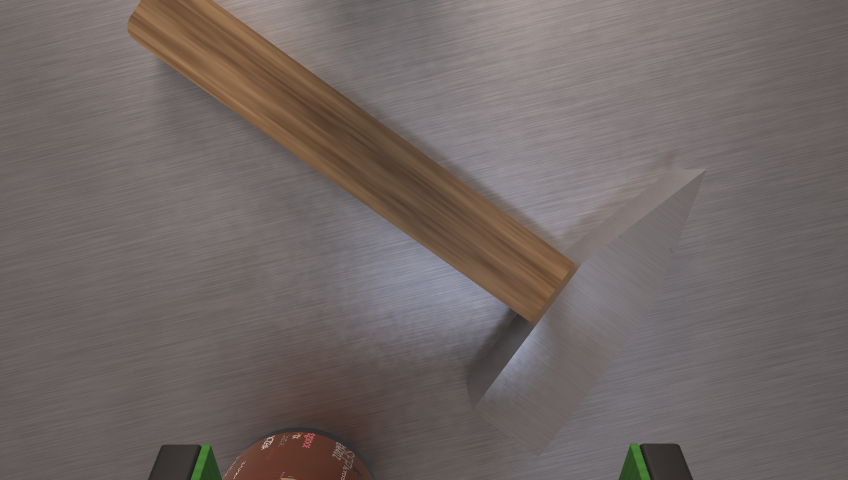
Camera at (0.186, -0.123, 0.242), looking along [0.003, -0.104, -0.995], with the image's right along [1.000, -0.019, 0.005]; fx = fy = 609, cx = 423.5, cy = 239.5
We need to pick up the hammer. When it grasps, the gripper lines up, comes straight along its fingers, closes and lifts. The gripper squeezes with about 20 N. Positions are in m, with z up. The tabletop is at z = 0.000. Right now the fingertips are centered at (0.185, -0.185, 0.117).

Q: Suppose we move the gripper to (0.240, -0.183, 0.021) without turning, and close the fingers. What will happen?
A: It swings in the fingers, since they grip too far from its center of mass.

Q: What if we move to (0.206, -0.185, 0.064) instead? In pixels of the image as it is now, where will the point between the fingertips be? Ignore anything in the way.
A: (488, 381)
